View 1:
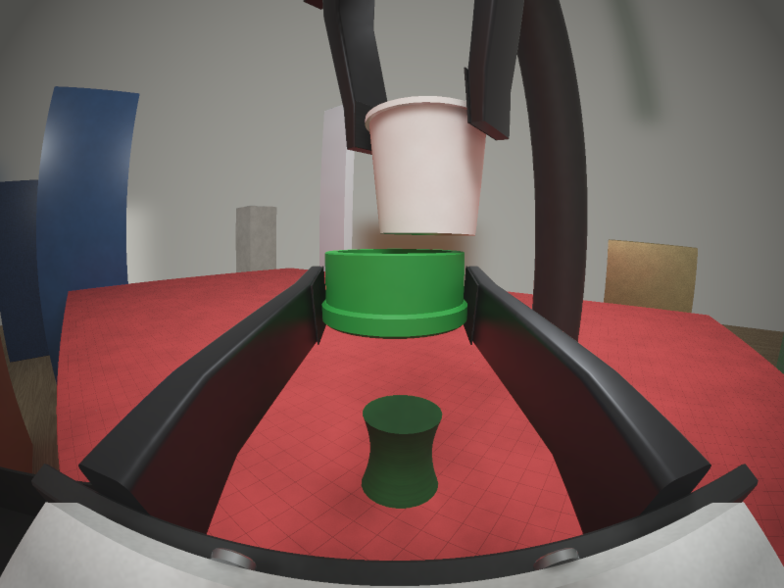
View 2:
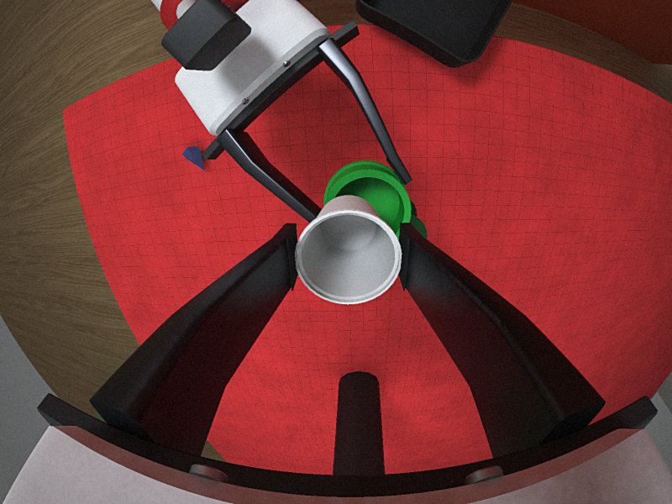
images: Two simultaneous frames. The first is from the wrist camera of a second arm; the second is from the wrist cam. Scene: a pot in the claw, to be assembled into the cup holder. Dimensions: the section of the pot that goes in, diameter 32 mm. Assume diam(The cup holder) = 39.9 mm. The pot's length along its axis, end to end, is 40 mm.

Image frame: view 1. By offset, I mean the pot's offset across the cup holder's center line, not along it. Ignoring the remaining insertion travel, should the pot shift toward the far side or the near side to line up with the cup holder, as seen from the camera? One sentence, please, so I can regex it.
It should shift toward the far side.
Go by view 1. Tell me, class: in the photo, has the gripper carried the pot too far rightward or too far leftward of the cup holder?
It has carried it too far rightward.
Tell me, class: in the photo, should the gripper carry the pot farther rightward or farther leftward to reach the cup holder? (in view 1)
It should carry it farther leftward.
